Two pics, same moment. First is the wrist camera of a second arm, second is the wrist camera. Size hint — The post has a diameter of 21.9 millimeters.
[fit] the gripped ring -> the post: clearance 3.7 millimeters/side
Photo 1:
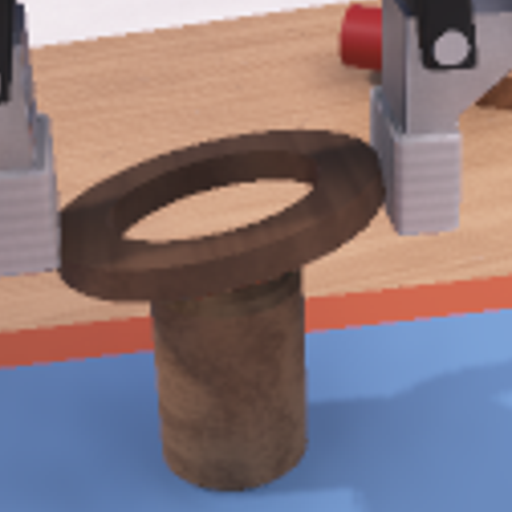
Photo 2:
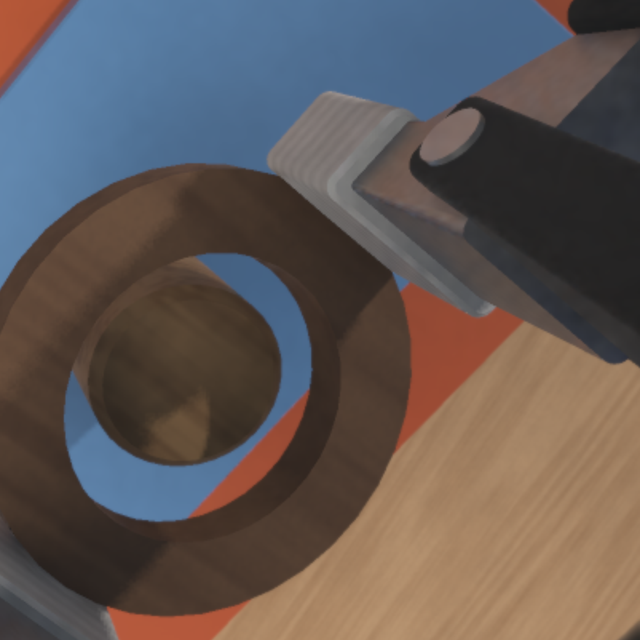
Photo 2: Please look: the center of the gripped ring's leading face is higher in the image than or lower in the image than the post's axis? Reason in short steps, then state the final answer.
Leading end at (182, 385), post at (188, 382)
Gap along the axis ≈ 10.1 mm
Pushed straight on, it lands at (155, 351)
Its miss has a component of 30.8 px up in the image
Scale that way ≈ 8.47 px/mm
Offset = 30.8 / 8.47 = 3.6 mm
So: Higher

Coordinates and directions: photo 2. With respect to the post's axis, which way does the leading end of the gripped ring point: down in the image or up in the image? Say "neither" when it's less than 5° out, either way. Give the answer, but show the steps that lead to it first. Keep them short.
Leading end at (182, 385)
10 mm back along its center line: (235, 420)
If it were straight, that would be at (213, 427)
The difference has a component of 5.8 px up in the image
At about 10.1 px/mm, that's 5.8 / 10.1 = 0.6 mm
Its rear end leans asin(0.6 / 10) = 3° that way, so its leading end points down in the image
So: neither
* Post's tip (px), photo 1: (225, 269)
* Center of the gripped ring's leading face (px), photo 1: (223, 224)
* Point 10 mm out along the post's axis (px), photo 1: (222, 207)
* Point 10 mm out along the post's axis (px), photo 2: (216, 418)
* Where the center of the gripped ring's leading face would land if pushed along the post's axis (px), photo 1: (226, 288)
